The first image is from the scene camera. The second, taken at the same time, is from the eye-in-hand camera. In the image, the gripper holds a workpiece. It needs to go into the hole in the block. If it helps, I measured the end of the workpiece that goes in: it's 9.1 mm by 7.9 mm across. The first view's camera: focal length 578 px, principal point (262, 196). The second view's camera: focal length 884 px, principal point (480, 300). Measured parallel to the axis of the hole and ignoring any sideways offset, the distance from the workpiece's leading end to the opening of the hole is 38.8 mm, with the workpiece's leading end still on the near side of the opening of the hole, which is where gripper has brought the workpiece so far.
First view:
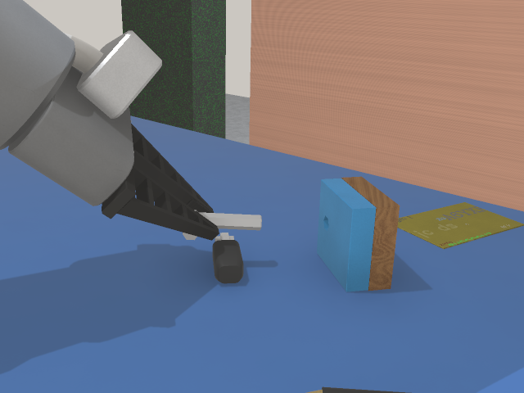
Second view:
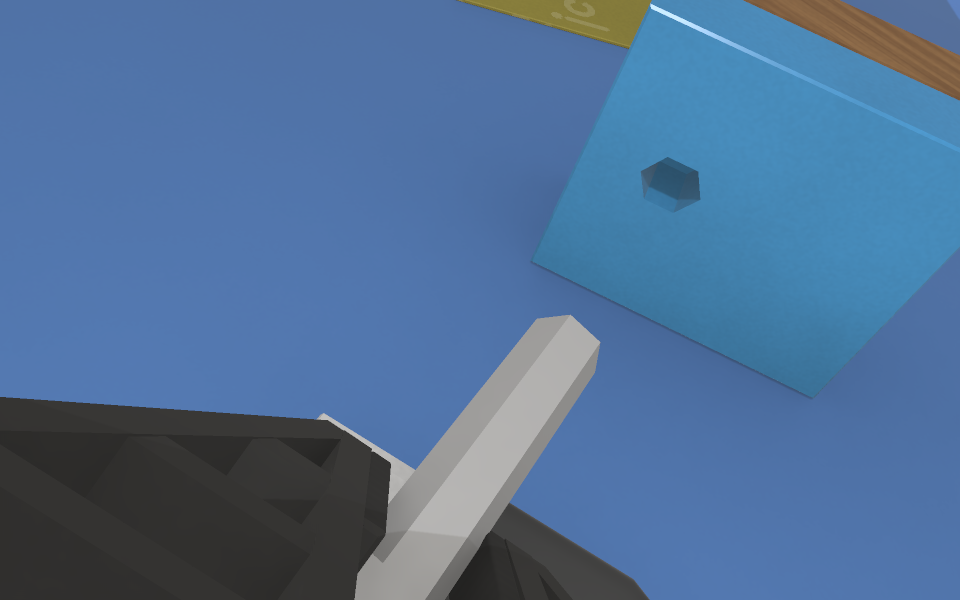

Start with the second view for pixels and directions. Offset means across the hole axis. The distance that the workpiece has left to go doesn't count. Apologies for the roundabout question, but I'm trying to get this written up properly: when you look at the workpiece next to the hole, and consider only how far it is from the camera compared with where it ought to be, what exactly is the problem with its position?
It's too close to the camera
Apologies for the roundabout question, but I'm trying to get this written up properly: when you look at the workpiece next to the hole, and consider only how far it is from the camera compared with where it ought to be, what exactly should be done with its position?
Move it farther from the camera
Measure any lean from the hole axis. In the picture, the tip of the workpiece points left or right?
right
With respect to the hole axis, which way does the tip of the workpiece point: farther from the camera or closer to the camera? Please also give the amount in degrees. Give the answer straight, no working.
4.1° farther
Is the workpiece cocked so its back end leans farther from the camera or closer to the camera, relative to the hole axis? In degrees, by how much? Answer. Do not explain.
4.1° closer
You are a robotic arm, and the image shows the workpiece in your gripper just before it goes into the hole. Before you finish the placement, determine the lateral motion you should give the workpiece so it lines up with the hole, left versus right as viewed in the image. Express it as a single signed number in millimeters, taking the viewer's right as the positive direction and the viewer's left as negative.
+4.8 mm
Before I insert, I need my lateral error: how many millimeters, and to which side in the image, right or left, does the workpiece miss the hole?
4.8 mm, left
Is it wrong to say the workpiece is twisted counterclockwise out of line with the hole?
Yes
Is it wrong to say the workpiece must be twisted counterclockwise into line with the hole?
No
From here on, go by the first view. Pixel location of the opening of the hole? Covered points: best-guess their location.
(326, 223)
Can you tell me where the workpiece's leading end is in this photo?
(261, 222)
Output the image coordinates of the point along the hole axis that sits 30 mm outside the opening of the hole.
(277, 226)
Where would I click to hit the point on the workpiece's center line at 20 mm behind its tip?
(227, 221)
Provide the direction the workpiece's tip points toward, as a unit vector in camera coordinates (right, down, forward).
[0.99, 0.05, 0.09]
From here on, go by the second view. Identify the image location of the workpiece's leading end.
(567, 342)
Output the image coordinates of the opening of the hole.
(670, 185)
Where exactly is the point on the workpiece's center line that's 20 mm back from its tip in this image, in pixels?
(486, 454)
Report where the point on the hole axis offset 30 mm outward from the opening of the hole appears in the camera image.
(621, 318)
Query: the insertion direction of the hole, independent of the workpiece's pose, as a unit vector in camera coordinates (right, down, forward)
[0.35, -0.63, 0.69]
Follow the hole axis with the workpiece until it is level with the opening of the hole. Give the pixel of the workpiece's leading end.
(642, 165)
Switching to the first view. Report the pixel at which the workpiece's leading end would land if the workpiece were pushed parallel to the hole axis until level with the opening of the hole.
(323, 218)
